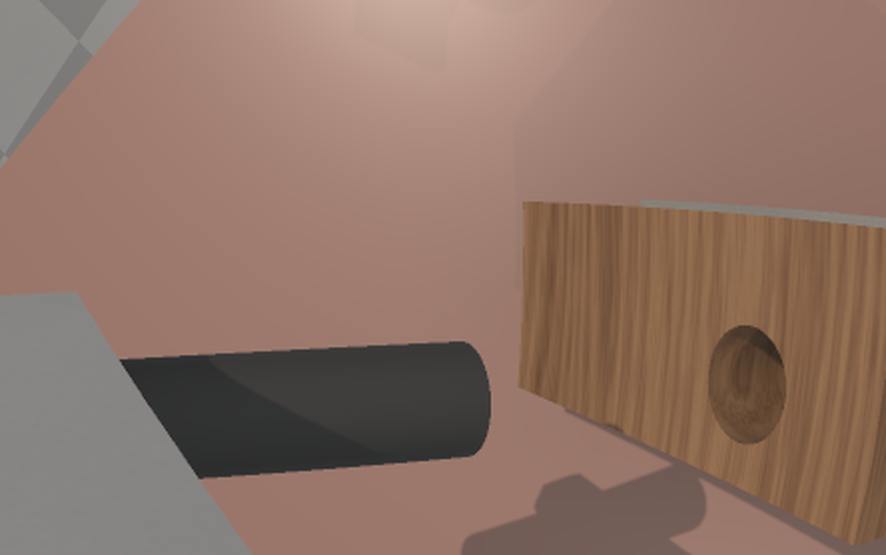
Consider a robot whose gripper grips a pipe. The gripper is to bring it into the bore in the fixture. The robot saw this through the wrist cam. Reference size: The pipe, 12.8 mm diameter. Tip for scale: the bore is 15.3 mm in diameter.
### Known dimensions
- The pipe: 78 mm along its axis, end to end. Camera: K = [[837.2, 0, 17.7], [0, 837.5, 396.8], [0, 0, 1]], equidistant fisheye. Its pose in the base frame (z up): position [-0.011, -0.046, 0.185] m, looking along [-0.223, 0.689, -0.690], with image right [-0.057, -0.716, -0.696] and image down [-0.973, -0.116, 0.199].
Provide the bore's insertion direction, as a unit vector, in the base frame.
[0.00, -0.73, -0.68]
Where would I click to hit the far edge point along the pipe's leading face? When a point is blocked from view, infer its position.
(440, 400)
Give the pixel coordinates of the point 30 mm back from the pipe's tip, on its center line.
(206, 416)
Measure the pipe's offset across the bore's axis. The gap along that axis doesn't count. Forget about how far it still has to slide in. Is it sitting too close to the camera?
No
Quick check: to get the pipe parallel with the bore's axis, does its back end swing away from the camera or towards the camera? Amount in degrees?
towards, 1 degree
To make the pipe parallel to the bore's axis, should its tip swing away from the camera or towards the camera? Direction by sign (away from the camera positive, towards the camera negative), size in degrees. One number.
1
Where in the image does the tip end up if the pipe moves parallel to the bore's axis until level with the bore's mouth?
(723, 381)
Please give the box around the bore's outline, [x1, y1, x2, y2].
[707, 325, 786, 444]
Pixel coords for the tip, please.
(464, 399)
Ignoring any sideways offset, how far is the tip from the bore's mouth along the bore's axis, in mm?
43.3 mm
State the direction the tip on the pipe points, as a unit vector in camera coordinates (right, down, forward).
[1.00, -0.06, -0.05]
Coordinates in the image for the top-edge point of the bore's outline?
(740, 325)
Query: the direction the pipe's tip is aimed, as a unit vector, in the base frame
[0.01, -0.74, -0.67]
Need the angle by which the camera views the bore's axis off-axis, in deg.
42 degrees
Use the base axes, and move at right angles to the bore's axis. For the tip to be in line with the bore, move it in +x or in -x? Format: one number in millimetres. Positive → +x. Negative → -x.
0.5
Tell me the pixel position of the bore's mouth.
(745, 384)
